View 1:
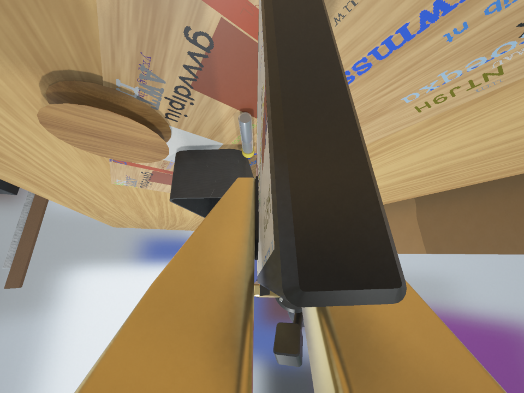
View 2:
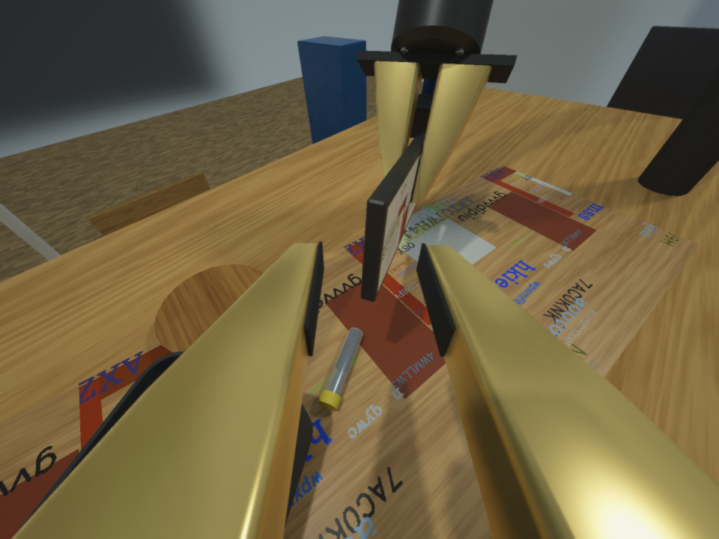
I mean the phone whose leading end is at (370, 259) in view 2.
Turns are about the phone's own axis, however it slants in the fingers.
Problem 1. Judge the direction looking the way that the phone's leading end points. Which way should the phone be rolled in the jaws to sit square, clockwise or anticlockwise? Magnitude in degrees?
clockwise, 2°
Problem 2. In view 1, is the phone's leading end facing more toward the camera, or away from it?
away
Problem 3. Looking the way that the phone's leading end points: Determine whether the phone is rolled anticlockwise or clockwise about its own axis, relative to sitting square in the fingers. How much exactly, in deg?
anticlockwise, 2°
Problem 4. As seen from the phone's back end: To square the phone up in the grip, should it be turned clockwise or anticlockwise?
clockwise
